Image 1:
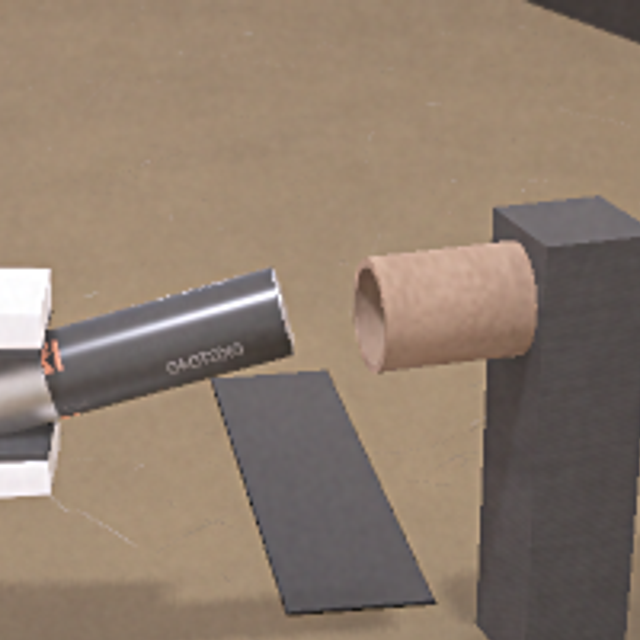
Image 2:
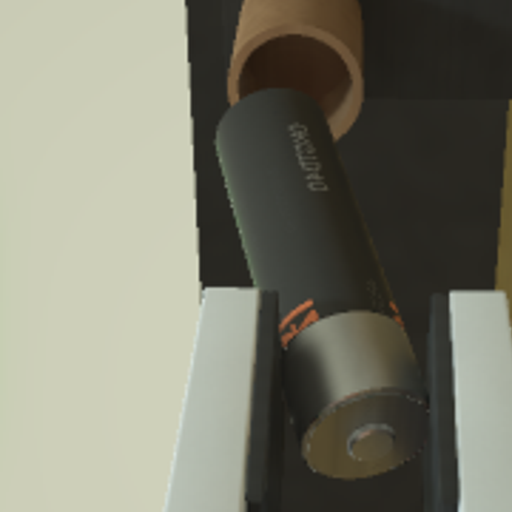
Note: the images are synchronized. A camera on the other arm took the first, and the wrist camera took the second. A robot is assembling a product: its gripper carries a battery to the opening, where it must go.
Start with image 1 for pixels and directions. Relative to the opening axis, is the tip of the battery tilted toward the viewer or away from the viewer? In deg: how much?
17 deg toward

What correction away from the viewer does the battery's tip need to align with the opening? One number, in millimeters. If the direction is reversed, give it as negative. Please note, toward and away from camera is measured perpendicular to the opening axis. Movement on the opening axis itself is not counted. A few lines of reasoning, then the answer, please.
Image 1: tip at [284, 310], opening at [369, 315]
Image 2: tip at [271, 133], opening at [295, 90]
Let g be the gap along the axis, d the offset away from image 1's camera, and s the offset downward in image 1
s ≈ -2.3 mm
In image 1 it looks 13.2 mm out along the axis: 0.96 g + 0.29 d = 13.2
In image 2 it looks 5.6 mm out along the axis: 0.39 g + 0.84 d - 0.38 s = 5.6
Solving: g = 14.0 mm, d = -0.9 mm
Final answer: 0.9

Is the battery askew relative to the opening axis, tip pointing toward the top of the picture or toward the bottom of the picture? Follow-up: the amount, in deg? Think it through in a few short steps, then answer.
Tip at [284, 310]
30 mm back along its center line: [104, 361]
If it were straight, that would be at [99, 332]
The difference has a component of 29.2 px toward the bottom of the picture
At about 6.41 px/mm, that's 29.2 / 6.41 = 4.6 mm
Its rear end leans asin(4.6 / 30) = 9° that way, so its tip points toward the top of the picture
Final answer: 9 deg up
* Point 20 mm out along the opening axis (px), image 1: [248, 330]
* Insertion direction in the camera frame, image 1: [0.98, -0.14, 0.14]
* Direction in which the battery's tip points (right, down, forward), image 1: [0.95, -0.23, -0.19]
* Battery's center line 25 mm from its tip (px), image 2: [315, 269]
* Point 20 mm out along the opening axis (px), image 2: [289, 155]
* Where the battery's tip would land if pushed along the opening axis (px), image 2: [276, 88]
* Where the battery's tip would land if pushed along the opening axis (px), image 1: [370, 300]

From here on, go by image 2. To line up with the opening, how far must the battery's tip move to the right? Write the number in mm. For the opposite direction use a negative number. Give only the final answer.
2.5

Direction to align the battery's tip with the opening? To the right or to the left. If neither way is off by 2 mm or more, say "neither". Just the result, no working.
Right
